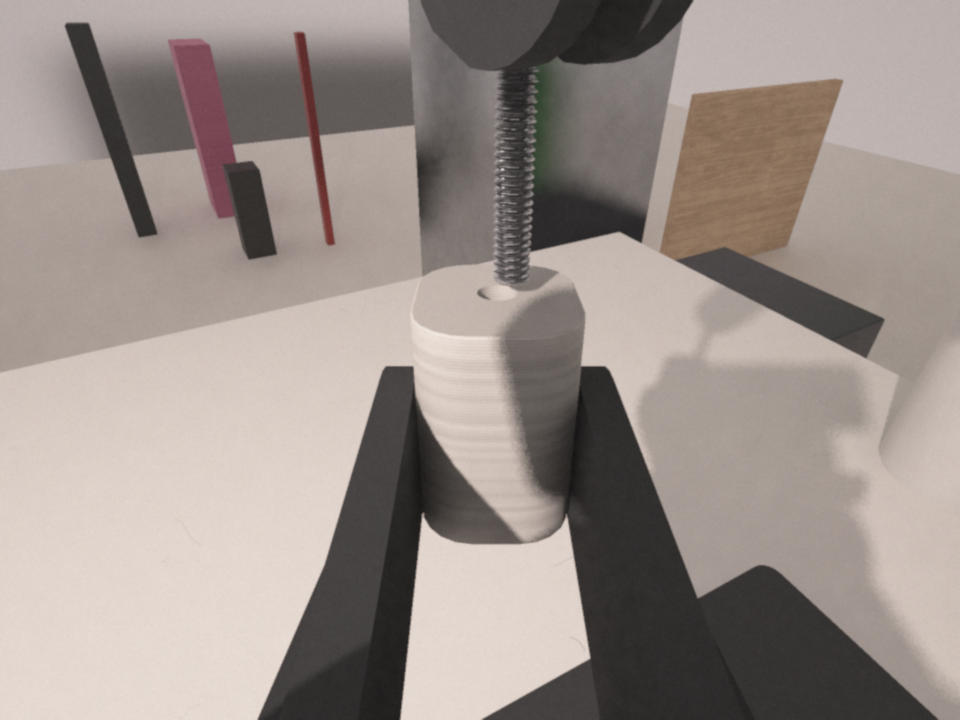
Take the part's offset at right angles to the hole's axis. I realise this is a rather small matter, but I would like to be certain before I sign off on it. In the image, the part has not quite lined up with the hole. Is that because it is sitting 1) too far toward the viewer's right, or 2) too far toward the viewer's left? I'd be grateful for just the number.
1

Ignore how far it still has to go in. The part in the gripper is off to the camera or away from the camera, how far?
To the camera, 1.3 mm.

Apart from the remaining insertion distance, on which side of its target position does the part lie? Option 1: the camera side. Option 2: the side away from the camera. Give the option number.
1

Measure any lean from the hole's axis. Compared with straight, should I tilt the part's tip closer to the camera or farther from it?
Closer to the camera.

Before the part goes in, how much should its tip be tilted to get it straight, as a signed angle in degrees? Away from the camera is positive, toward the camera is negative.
-3°
